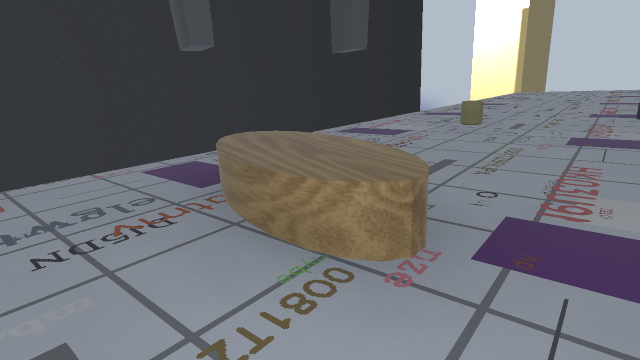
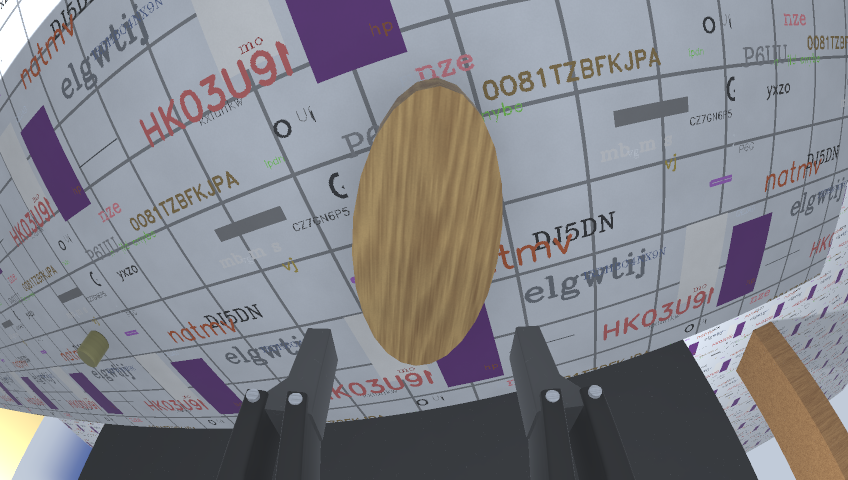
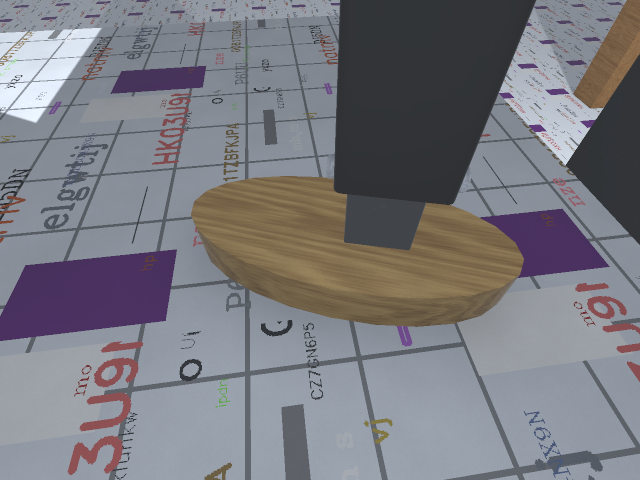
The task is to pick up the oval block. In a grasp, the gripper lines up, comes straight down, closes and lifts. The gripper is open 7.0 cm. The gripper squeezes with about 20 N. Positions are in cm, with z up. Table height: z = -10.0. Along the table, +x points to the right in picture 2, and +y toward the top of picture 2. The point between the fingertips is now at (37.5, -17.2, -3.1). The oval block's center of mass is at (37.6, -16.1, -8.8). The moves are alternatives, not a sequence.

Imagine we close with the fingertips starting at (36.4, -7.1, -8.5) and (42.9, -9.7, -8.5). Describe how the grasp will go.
It slips out as the fingers close.

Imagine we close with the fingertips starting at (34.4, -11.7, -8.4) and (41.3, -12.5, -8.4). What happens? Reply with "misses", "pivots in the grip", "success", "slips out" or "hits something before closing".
success

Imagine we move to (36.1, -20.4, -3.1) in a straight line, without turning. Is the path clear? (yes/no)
yes
